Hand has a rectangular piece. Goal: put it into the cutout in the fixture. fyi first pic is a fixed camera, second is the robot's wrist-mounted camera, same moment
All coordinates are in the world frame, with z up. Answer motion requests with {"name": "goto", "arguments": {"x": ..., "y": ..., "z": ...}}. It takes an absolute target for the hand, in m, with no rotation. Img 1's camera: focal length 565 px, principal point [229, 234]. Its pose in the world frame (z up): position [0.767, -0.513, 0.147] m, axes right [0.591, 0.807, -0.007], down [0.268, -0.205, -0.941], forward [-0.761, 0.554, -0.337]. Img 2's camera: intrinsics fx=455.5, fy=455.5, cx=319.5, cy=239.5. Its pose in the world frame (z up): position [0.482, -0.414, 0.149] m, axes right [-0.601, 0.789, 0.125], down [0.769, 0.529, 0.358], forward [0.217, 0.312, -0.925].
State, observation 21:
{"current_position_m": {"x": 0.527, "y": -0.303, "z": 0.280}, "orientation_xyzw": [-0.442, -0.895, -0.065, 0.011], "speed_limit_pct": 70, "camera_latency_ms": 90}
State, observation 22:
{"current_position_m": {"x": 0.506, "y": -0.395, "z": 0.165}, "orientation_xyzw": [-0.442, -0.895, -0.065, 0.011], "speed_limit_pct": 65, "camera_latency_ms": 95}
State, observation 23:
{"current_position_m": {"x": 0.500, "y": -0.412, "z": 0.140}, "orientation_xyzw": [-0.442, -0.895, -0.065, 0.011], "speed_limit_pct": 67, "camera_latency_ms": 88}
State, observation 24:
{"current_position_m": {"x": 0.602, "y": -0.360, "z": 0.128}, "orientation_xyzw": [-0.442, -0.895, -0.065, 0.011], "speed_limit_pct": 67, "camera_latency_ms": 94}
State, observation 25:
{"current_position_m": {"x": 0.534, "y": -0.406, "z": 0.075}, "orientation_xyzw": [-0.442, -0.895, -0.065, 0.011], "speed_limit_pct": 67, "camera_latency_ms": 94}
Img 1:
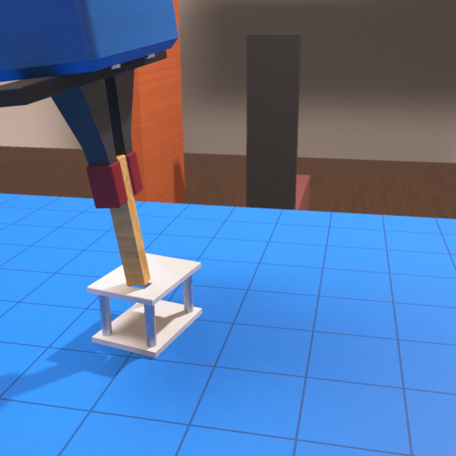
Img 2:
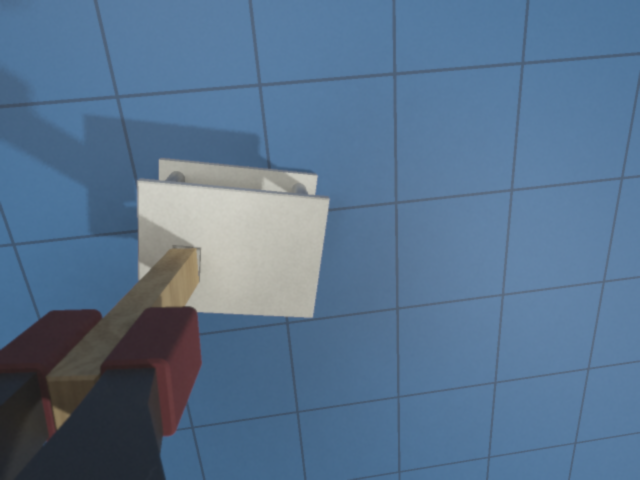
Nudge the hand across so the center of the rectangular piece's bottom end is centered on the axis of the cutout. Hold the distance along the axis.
{"name": "goto", "arguments": {"x": 0.534, "y": -0.406, "z": 0.075}}
